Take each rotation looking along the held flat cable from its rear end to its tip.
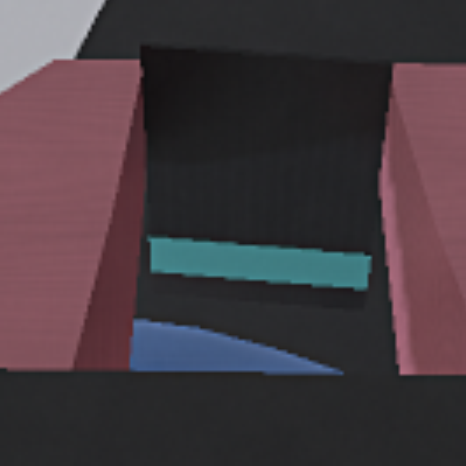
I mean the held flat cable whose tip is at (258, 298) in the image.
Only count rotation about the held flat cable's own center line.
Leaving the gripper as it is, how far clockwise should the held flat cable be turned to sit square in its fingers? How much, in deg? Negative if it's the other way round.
-4.3
